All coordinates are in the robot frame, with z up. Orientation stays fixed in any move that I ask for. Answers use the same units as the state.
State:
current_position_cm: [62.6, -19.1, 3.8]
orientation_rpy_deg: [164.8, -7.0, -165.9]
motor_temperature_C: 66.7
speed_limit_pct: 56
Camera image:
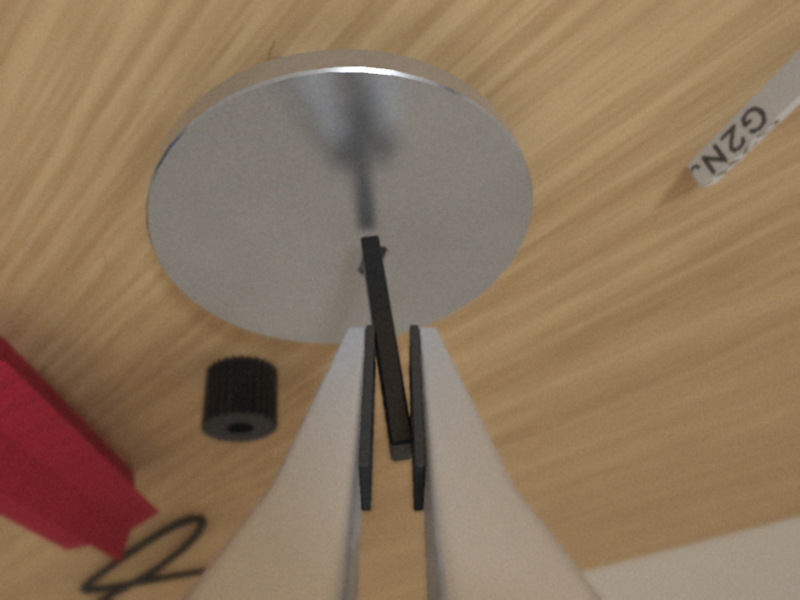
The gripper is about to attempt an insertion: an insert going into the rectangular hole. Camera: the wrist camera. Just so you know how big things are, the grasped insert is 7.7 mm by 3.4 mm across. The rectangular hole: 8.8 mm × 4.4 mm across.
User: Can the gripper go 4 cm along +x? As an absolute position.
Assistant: [66.6, -19.1, 3.8]
